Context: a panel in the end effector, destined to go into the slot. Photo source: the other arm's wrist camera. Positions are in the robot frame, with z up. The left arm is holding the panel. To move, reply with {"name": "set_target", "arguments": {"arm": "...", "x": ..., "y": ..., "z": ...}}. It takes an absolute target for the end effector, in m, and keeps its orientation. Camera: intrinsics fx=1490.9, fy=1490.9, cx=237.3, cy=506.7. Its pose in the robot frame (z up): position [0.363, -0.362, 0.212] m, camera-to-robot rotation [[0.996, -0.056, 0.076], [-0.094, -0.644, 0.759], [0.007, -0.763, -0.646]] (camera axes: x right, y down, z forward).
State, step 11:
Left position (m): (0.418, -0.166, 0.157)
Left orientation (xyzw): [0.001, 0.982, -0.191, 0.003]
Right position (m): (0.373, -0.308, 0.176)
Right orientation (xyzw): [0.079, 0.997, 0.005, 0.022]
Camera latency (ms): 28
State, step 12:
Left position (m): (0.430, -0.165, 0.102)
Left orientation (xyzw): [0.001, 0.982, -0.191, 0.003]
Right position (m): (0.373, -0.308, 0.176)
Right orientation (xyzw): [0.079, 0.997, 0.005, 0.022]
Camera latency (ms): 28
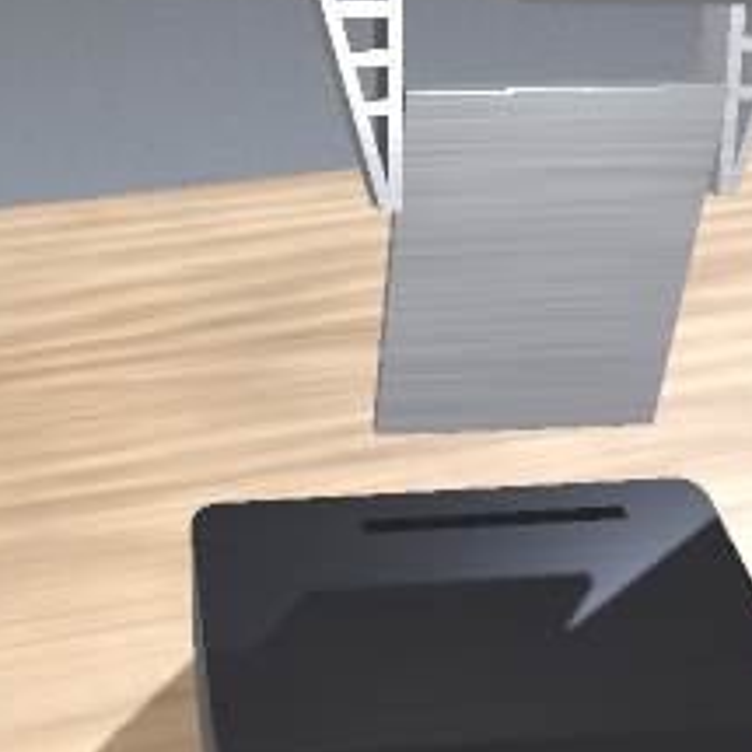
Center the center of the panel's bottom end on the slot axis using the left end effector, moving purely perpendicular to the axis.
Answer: {"name": "set_target", "arguments": {"arm": "left", "x": 0.430, "y": -0.163, "z": 0.102}}

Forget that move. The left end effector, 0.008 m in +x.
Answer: {"name": "set_target", "arguments": {"arm": "left", "x": 0.438, "y": -0.165, "z": 0.102}}

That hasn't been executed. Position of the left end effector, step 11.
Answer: (0.418, -0.166, 0.157)
